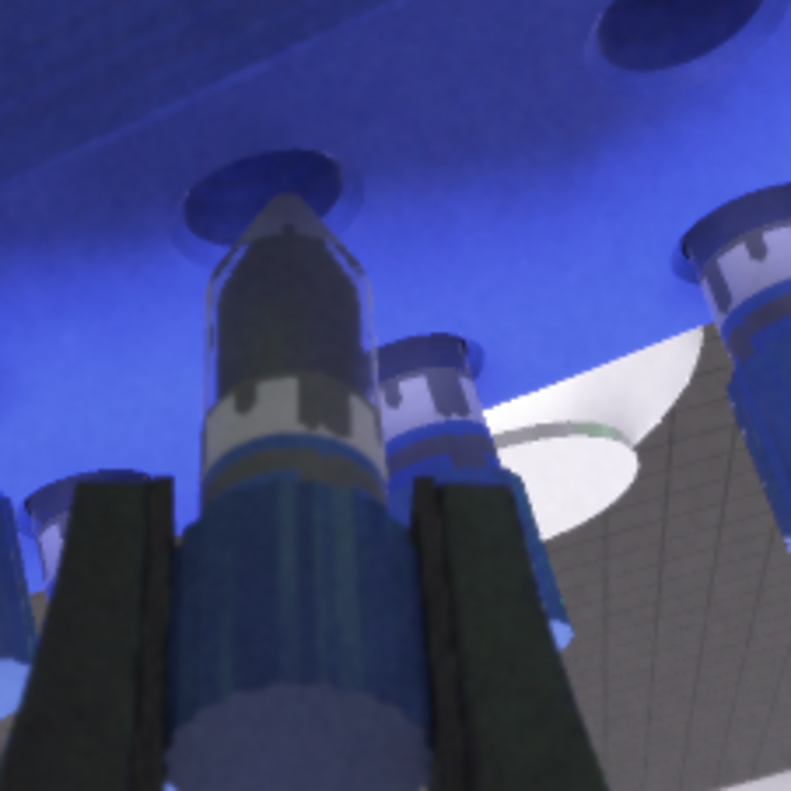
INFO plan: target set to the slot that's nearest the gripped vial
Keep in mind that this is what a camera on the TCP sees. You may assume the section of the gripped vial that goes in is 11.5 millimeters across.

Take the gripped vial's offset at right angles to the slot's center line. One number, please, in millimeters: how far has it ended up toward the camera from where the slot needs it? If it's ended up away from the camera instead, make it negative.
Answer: +3.0 mm

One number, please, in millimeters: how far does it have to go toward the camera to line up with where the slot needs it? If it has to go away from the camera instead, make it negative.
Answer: -3.0 mm

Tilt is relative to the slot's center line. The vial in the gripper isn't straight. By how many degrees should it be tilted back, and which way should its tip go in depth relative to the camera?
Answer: 21°, tip toward the camera

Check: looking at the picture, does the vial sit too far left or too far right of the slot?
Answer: Too far right

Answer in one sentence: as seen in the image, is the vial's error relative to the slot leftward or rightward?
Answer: Its error is rightward.

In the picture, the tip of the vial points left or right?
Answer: right
